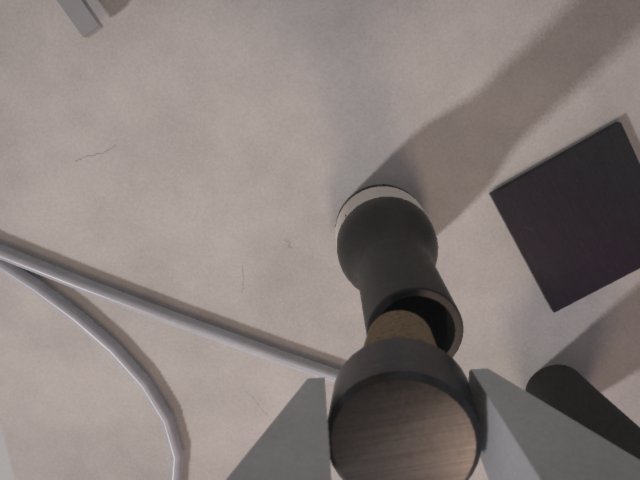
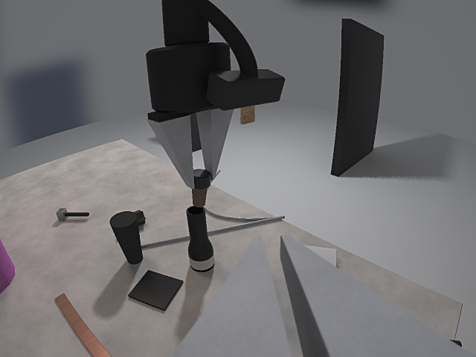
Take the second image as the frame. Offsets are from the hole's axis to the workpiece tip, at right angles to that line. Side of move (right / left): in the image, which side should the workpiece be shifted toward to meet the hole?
Left

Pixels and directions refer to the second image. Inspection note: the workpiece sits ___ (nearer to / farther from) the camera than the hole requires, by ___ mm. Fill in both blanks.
Farther from, 0.9 mm

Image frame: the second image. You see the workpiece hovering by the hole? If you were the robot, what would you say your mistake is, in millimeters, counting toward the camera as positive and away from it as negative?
-0.9 mm

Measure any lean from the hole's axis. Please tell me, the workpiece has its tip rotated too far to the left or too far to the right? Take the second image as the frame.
Too far to the left.
